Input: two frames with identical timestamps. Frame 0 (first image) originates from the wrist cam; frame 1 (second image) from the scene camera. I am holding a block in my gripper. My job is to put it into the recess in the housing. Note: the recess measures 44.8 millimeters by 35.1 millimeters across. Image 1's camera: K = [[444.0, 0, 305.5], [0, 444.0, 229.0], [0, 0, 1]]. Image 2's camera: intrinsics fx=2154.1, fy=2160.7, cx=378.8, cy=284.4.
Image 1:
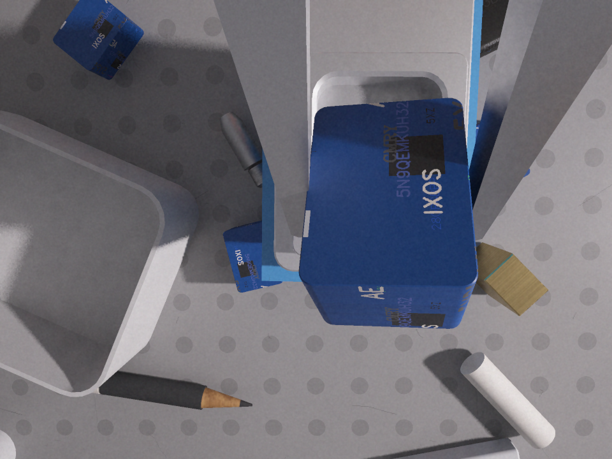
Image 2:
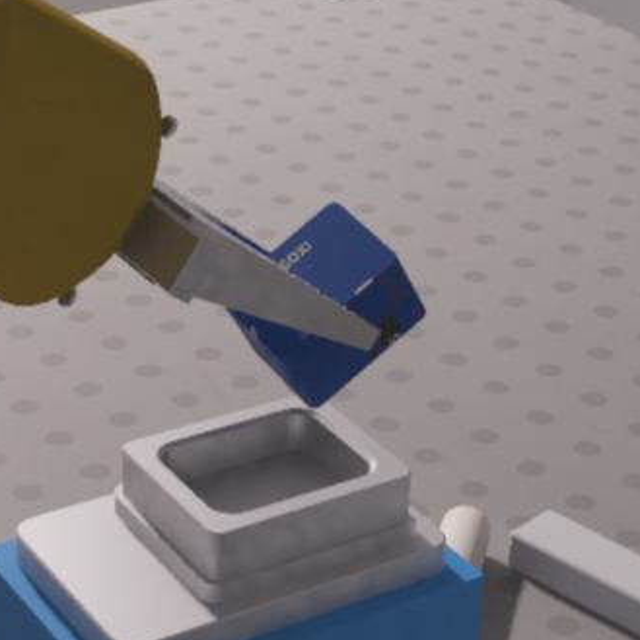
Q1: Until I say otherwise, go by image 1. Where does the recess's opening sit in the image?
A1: [377, 157]
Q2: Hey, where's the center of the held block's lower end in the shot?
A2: [389, 242]
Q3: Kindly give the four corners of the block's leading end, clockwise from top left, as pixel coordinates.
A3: [332, 173], [451, 169], [462, 329], [321, 324]
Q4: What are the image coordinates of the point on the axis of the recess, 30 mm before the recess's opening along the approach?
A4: [393, 148]
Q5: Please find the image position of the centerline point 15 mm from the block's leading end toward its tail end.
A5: [387, 208]
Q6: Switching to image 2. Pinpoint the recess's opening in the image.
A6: [266, 458]
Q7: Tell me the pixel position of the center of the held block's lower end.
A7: [340, 331]
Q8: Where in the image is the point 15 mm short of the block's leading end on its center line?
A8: [319, 297]
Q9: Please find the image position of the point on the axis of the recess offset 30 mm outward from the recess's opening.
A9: [269, 351]
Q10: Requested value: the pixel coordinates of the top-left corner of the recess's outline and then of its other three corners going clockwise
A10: [152, 449], [305, 405], [381, 467], [223, 516]
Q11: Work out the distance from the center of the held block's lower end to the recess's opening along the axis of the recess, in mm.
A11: 30
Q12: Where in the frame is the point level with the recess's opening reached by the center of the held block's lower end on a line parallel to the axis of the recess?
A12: [335, 438]
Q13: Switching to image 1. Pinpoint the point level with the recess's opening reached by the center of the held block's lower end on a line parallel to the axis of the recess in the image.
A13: [375, 229]
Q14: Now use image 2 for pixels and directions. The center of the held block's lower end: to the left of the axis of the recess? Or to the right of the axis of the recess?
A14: right
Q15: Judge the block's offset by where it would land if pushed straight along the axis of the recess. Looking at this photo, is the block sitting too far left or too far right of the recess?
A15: It's sitting too far right.
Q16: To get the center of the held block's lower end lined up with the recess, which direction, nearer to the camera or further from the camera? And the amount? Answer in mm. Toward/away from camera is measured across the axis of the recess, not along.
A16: 11 mm nearer
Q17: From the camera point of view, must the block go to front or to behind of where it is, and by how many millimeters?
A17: To front, 11 mm
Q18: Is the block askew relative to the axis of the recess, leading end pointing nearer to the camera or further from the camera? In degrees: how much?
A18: 28 degrees further
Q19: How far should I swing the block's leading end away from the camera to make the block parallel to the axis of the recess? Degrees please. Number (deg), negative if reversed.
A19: -28
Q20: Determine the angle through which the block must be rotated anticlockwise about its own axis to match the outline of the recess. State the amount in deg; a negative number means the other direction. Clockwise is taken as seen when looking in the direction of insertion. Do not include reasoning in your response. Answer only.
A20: 0
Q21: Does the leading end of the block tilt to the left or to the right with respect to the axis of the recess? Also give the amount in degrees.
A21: 21 degrees right
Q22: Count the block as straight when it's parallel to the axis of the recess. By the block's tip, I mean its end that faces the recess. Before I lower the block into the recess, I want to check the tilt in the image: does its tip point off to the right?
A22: Yes
